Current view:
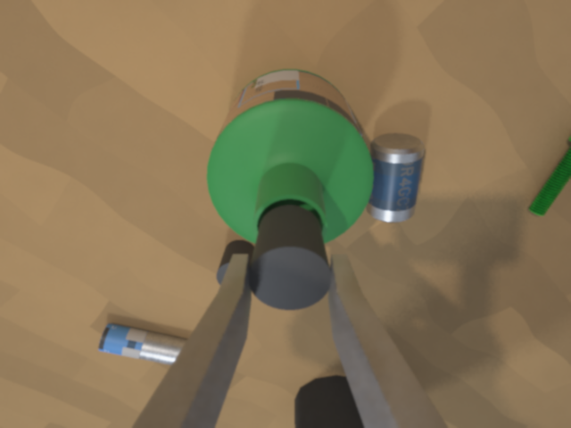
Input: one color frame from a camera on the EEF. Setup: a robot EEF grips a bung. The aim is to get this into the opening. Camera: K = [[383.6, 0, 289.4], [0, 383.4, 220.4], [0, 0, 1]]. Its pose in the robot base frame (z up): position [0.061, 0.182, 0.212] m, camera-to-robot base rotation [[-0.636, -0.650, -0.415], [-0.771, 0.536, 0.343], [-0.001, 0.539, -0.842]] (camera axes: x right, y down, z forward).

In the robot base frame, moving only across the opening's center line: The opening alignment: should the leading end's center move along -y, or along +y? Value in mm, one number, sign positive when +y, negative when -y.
0.0
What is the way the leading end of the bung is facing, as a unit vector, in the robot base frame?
[0.00, 0.00, -1.00]
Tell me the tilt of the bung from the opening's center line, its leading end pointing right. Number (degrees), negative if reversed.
0
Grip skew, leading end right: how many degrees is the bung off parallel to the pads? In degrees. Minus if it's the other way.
0
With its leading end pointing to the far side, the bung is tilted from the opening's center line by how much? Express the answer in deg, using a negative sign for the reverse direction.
0
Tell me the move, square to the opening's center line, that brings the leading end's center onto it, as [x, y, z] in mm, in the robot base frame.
[-0.1, 0.0, 0.0]
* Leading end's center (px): x=289, y=231
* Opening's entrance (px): x=290, y=227
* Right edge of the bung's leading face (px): x=320, y=231
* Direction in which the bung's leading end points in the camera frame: [0.00, -0.54, 0.84]
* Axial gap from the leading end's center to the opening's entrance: 2.9 mm
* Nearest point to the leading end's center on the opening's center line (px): x=290, y=232
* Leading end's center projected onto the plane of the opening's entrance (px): x=289, y=227
